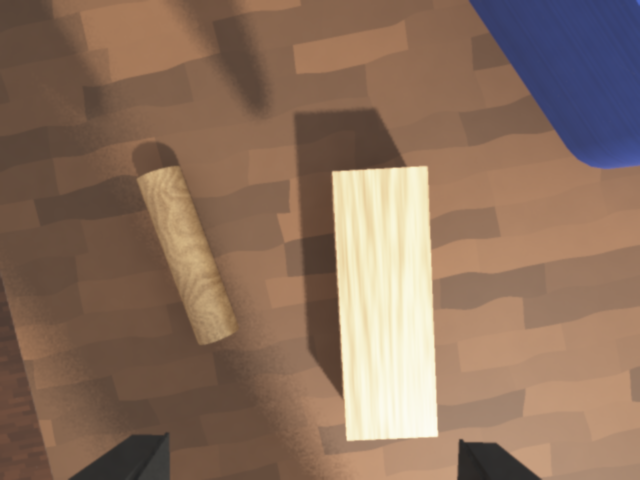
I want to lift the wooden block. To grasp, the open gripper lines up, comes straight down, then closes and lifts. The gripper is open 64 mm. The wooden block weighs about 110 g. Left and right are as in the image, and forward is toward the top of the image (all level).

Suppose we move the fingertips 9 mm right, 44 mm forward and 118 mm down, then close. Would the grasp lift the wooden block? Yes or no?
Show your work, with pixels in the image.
Open fingertips: (270, 228) and (407, 231)
Their height above the table: 19 mm
Way in: a finger hits the wooden block at (415, 249).
Answer: No
